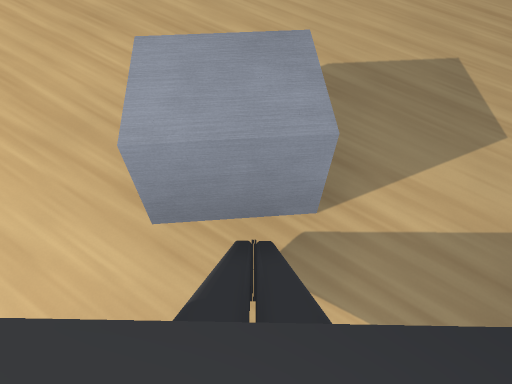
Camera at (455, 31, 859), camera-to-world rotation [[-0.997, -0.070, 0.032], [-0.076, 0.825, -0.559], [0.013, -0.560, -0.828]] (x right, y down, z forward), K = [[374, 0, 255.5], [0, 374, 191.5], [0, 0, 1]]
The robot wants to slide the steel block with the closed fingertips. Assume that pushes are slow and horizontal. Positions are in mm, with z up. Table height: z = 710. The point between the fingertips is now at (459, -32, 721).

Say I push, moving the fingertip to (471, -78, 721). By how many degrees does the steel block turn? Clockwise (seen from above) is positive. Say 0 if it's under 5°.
0

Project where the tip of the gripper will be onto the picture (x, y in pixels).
(235, 163)

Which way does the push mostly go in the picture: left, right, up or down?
up

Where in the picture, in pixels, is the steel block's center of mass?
(229, 128)

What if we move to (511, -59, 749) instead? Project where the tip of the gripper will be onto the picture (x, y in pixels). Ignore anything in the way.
(123, 149)

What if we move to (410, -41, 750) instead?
(397, 206)
